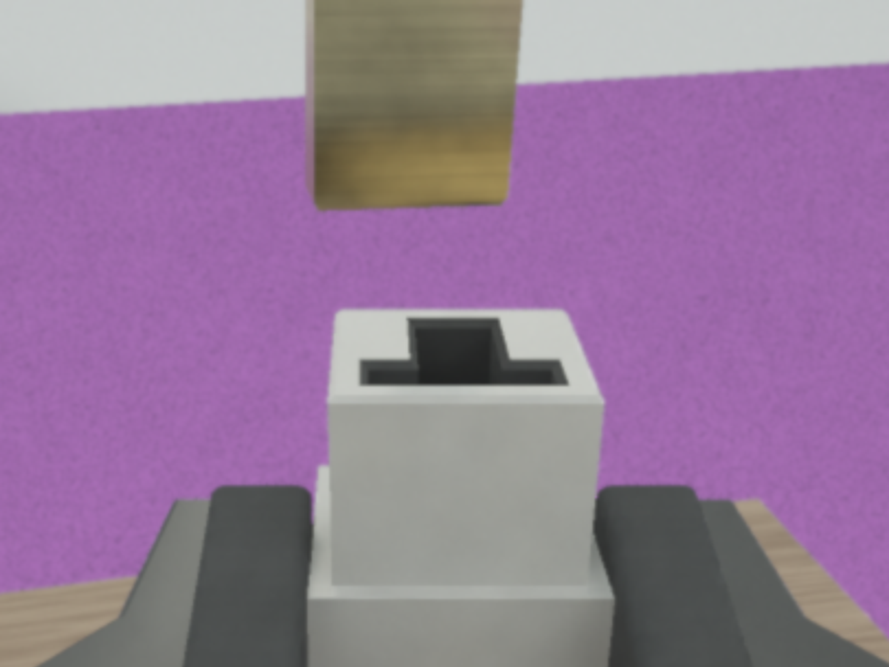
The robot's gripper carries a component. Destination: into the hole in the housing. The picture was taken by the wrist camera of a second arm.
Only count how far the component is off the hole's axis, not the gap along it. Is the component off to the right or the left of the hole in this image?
The left
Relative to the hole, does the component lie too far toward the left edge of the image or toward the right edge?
It lies too far toward the left edge.
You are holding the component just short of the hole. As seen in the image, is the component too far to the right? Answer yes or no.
No
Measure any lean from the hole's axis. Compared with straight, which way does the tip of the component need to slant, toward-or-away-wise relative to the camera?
Toward the camera
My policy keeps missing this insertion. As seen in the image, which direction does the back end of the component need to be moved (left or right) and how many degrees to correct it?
Left, 2 degrees
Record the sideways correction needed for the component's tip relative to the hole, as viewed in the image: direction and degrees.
Right, 2°
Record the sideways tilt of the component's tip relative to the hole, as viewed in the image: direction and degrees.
Left, 2°
